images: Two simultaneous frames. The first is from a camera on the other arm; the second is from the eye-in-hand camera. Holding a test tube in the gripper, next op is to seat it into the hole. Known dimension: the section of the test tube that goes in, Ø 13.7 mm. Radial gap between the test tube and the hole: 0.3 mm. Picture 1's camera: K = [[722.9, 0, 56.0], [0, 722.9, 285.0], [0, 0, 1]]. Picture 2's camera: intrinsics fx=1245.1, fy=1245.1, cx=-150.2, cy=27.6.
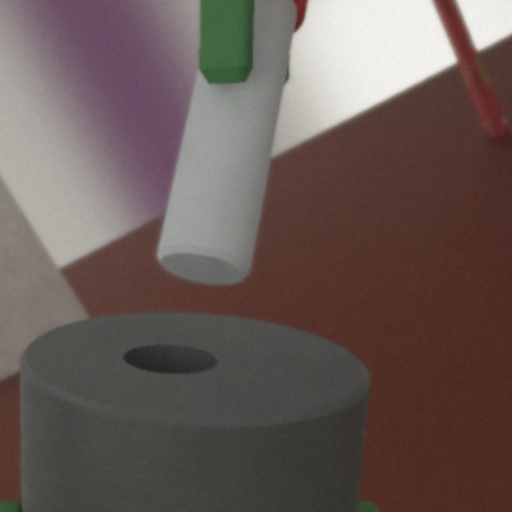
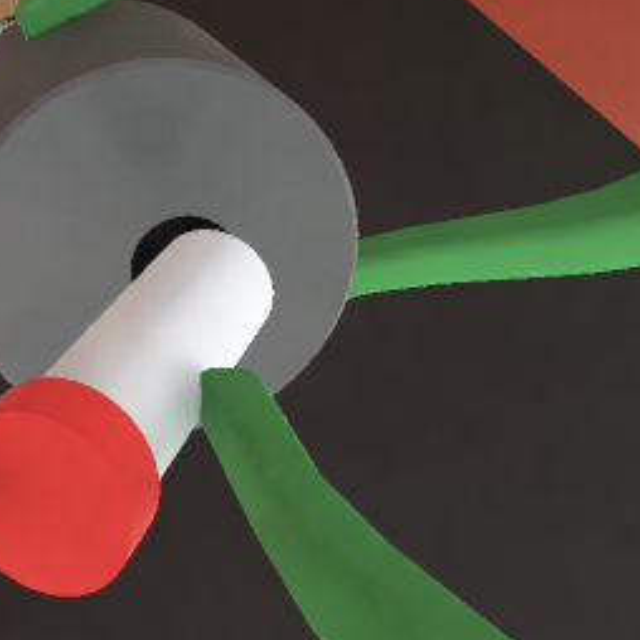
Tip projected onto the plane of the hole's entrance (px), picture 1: (197, 362)
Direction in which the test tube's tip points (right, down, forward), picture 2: [0.53, -0.19, 0.83]
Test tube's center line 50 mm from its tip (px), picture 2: (49, 489)
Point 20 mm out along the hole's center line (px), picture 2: (230, 337)
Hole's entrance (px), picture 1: (170, 358)
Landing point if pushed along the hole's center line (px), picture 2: (185, 236)
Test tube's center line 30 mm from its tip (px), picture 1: (237, 94)
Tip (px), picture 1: (201, 269)
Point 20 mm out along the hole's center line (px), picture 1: (174, 229)
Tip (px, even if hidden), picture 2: (216, 282)

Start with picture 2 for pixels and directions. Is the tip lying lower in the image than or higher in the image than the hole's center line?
Higher

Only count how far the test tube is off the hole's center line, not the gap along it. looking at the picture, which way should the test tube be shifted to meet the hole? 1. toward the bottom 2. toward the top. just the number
1
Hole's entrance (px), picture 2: (185, 267)
